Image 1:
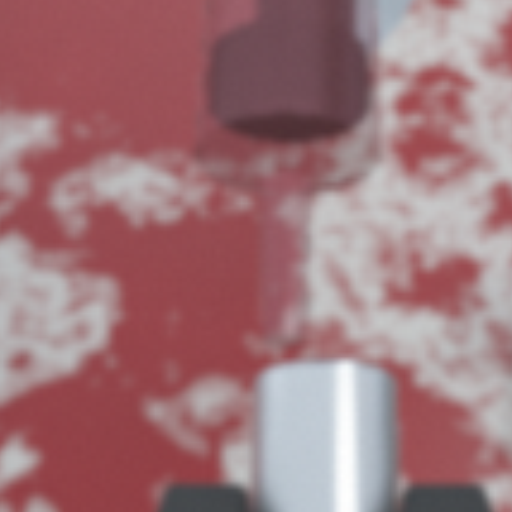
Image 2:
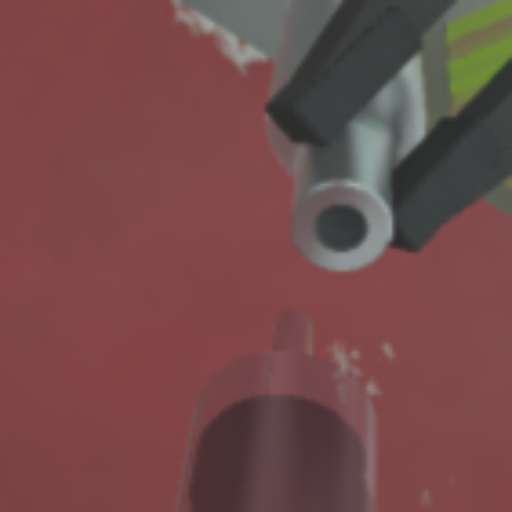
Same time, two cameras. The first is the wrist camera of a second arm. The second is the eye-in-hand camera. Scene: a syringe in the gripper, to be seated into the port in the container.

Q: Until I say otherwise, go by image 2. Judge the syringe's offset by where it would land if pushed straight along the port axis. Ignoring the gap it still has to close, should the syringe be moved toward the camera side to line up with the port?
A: Yes

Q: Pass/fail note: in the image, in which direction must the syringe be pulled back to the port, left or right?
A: Right

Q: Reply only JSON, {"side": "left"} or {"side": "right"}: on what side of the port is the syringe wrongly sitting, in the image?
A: {"side": "left"}

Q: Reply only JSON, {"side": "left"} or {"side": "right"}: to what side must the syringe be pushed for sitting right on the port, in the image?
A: {"side": "right"}
